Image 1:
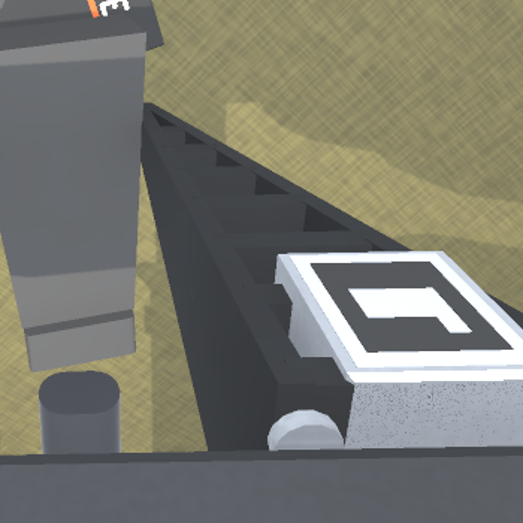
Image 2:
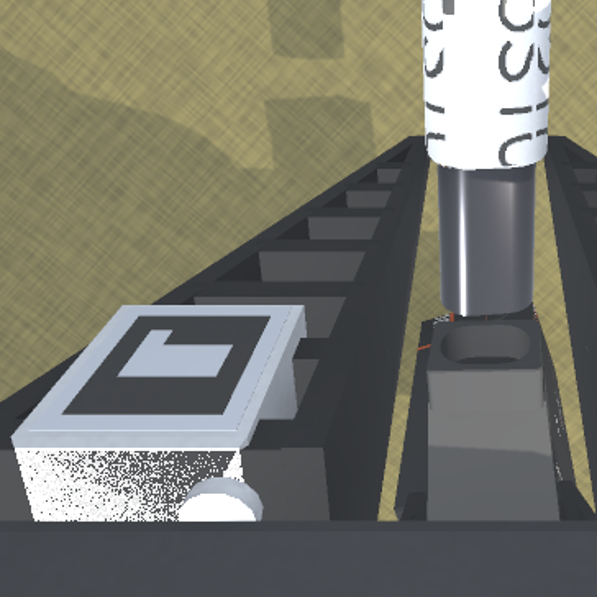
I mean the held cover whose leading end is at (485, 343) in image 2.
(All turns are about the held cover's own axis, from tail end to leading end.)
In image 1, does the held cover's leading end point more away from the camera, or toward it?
away
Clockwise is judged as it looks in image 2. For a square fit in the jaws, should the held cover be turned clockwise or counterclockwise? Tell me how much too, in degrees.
9° counterclockwise
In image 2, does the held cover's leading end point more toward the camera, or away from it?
toward
